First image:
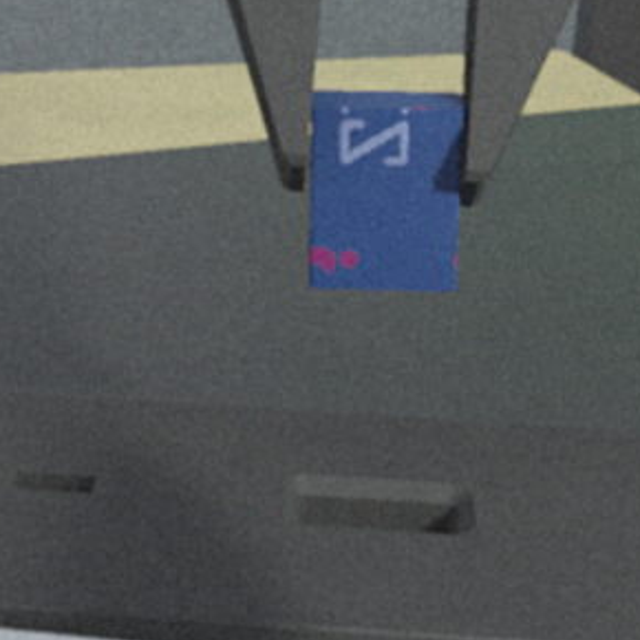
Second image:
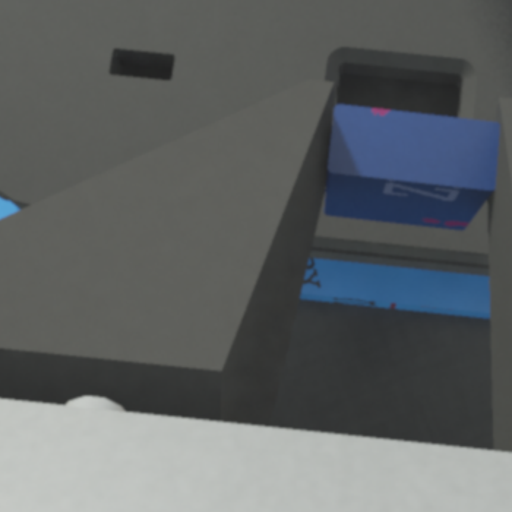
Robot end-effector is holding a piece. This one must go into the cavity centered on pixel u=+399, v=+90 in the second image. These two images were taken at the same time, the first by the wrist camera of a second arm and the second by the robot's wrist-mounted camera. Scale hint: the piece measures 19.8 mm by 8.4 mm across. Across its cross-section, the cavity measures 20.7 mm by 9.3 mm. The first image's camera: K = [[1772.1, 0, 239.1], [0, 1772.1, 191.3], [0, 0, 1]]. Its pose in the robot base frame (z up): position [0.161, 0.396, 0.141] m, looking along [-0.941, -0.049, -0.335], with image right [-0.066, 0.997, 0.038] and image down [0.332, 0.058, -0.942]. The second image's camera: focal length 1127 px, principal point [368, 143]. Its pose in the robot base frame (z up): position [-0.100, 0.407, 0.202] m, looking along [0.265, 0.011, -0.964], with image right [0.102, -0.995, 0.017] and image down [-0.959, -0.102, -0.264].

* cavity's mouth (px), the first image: [379, 503]
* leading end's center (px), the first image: [381, 278]
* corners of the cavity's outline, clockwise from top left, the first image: [300, 480], [457, 491], [461, 527], [297, 516]
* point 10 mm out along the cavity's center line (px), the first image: [384, 434]
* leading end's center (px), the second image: [397, 193]
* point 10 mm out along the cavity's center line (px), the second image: [402, 70]
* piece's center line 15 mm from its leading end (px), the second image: [407, 168]
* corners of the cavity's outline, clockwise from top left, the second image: [339, 57], [464, 70], [460, 124], [333, 111]
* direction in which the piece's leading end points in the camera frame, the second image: [-0.05, 0.26, 0.96]
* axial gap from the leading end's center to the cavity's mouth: 2.23 cm
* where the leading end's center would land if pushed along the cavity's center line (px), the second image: [391, 225]
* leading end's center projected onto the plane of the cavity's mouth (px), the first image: [371, 424]

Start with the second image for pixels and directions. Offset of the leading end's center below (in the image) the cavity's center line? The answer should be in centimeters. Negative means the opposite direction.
2.23

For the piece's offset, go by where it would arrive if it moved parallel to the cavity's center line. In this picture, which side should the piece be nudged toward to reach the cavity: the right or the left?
It should be nudged toward the right.

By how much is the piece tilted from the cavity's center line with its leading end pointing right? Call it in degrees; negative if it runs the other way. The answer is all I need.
-2
